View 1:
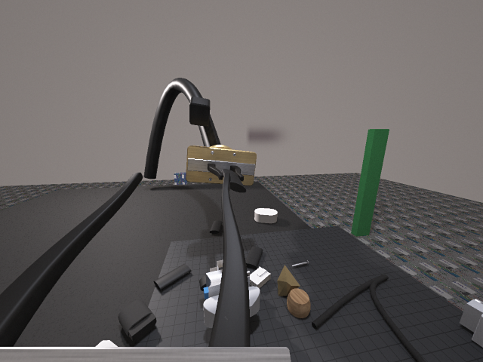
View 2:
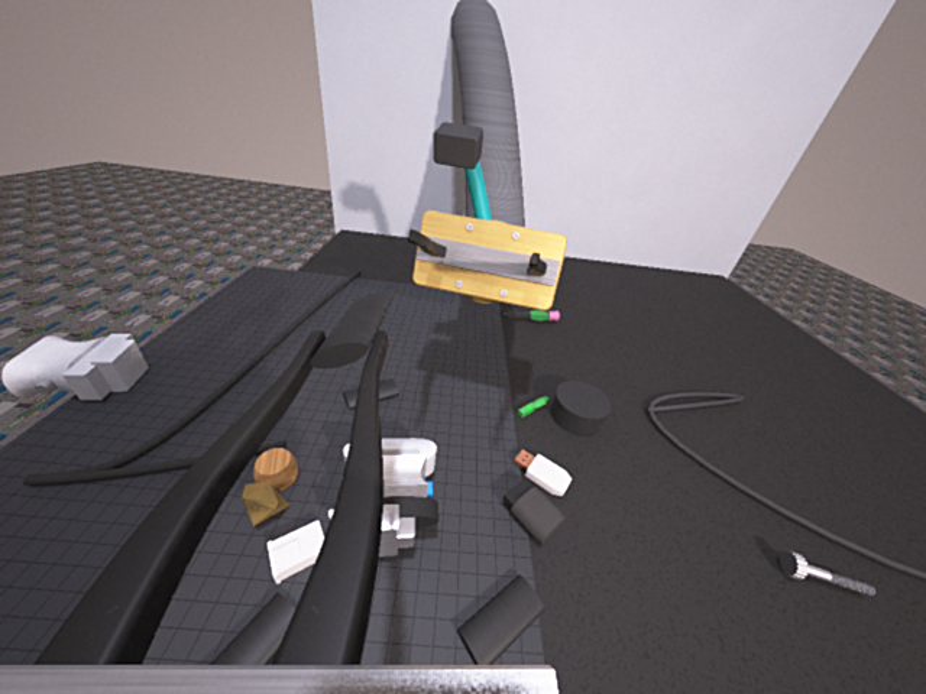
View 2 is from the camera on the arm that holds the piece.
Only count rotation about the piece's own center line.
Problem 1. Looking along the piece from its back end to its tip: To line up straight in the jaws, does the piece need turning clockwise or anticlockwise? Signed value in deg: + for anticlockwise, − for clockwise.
-19
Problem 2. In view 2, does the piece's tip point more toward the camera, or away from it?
Away
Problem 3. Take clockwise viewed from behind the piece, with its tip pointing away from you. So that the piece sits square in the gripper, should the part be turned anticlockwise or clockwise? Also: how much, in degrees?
Clockwise, 19 degrees
